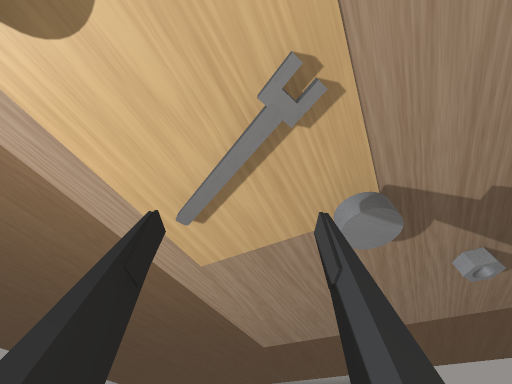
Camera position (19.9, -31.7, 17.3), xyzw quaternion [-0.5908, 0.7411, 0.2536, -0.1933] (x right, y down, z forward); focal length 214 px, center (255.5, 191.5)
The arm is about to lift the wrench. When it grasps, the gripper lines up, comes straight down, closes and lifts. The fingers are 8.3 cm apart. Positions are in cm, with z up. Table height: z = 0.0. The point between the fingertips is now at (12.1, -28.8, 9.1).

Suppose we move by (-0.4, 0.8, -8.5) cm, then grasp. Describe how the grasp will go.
It's held firmly, and lifts cleanly.

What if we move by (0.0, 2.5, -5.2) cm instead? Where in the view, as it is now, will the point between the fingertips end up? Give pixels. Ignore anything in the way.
(212, 177)

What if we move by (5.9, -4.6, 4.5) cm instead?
(379, 132)

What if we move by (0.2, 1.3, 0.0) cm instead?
(215, 223)

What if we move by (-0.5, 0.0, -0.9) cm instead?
(242, 216)

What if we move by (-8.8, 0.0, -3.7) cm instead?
(268, 260)

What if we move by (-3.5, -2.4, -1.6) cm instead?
(288, 235)

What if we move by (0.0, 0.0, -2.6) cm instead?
(242, 192)

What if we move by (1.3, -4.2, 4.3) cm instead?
(346, 269)
